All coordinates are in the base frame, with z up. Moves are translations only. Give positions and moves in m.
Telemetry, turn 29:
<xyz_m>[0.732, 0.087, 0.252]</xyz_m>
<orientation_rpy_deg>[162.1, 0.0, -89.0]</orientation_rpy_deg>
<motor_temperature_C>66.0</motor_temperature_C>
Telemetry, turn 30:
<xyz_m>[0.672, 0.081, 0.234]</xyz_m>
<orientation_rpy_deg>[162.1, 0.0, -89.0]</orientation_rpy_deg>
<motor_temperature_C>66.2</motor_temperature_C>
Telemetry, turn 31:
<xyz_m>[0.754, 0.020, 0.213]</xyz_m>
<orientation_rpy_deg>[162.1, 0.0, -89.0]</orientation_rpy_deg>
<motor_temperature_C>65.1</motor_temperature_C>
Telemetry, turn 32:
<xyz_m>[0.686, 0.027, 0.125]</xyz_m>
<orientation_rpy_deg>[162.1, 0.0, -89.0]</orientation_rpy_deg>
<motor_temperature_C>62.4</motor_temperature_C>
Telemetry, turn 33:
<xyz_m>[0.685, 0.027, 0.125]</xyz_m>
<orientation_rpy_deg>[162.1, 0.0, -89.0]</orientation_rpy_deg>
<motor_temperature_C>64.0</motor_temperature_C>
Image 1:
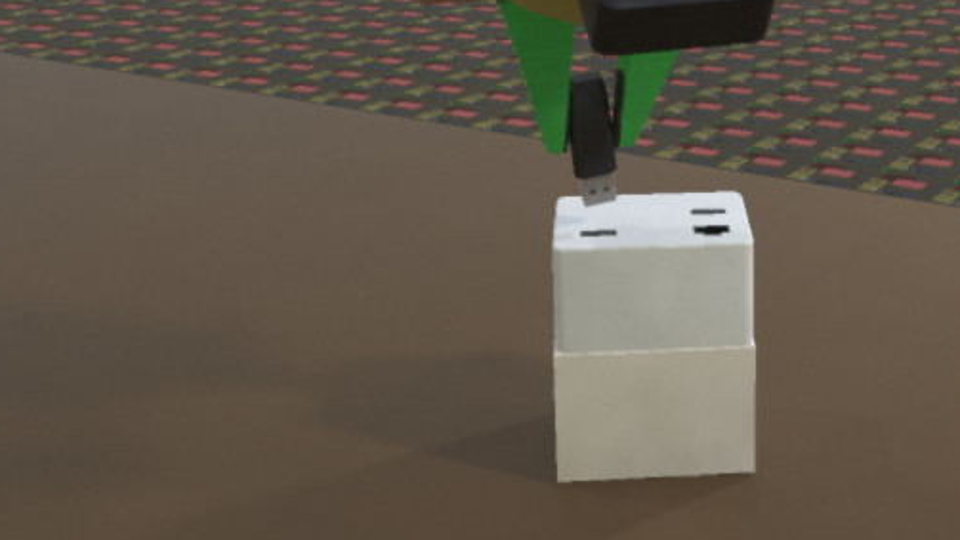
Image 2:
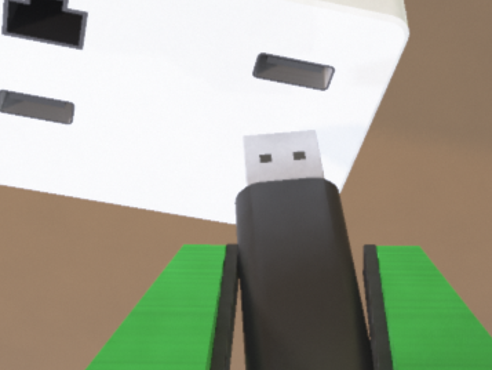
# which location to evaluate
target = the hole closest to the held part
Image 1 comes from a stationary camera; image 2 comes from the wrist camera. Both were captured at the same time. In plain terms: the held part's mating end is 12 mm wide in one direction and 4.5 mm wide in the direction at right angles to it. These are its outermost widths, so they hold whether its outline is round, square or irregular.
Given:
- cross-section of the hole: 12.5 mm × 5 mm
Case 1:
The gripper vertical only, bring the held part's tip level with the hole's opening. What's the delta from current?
[0.000, 0.000, -0.010]
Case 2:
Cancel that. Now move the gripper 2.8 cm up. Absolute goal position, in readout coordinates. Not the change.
[0.685, 0.027, 0.153]
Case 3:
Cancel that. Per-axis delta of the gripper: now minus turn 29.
[-0.047, -0.060, -0.127]
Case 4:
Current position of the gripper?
[0.685, 0.027, 0.125]
